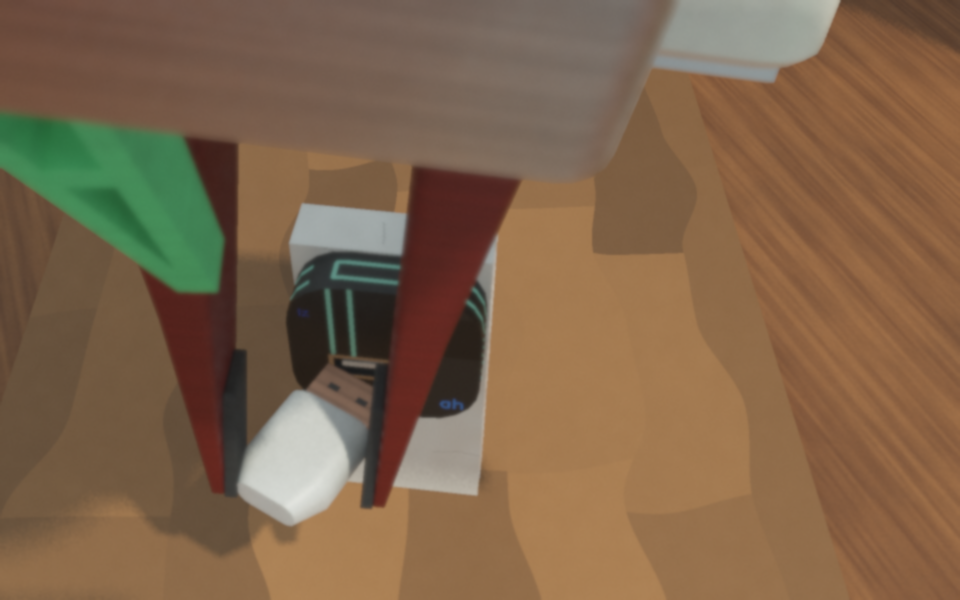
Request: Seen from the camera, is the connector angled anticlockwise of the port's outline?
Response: No
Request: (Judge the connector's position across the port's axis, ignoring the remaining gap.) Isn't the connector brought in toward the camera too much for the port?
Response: Yes
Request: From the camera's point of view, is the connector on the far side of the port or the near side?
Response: The near side
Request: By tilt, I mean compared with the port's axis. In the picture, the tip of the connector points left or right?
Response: right
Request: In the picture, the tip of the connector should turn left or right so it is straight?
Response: left
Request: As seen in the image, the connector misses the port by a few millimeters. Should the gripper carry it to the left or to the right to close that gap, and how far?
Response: To the right, 1.1 mm
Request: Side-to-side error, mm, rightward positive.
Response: -1.1 mm
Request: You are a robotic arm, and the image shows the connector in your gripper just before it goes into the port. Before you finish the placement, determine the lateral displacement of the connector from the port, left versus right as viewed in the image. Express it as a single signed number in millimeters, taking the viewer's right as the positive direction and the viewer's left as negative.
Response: -1.1 mm
